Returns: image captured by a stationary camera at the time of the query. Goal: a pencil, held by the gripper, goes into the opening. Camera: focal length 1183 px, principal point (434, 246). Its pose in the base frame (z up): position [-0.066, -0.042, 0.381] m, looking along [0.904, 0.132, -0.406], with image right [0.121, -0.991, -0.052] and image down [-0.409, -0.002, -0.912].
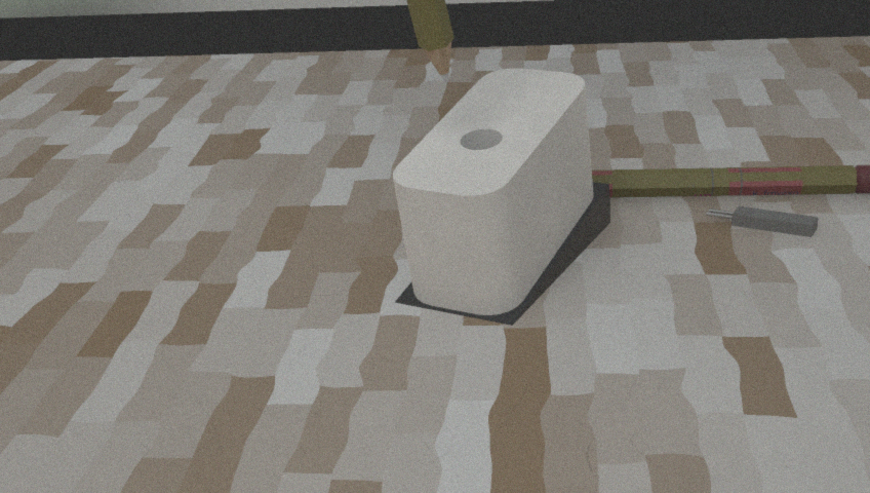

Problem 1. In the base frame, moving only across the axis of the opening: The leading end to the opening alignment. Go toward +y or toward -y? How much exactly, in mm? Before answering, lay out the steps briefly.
Move to the right ≈ 6.2 mm, along [0.14, -0.99, 0.09]
Move away from the viewer ≈ 2.5 mm, along [0.98, 0.15, 0.16]
y: 6.2 × -0.99 + 2.5 × 0.15 = -5.8 mm
Answer: -y, 5.8 mm
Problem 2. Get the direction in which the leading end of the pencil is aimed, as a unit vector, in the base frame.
[0.23, -0.15, -0.96]
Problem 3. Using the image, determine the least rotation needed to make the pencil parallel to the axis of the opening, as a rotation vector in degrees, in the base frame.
[5, 4, 1]
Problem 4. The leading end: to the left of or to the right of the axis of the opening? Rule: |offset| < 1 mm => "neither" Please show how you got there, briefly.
Leading end at (446, 81), opening at (481, 139)
Gap along the axis ≈ 17.5 mm
Pushed straight in, it lands at (456, 148)
Its miss has a component of 26.0 px to the left
Scale that way ≈ 4.17 px/mm
Offset = 26.0 / 4.17 = 6.2 mm
Answer: left
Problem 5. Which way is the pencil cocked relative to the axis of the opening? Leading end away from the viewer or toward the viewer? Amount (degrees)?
away, 3°
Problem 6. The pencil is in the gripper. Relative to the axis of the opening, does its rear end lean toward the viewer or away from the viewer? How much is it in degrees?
toward, 3°
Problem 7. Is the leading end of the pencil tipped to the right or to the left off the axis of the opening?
right
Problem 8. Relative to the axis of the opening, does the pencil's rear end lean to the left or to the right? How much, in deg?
left, 5°
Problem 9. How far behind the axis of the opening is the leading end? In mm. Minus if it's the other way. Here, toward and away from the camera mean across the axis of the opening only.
-2.5
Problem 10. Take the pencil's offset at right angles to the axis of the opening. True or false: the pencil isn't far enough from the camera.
True
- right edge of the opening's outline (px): (502, 136)
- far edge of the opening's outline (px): (479, 129)
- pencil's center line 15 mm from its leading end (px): (431, 23)
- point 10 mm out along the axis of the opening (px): (476, 102)
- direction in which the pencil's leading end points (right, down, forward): [0.23, 0.78, 0.58]
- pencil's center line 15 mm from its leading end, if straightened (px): (437, 21)
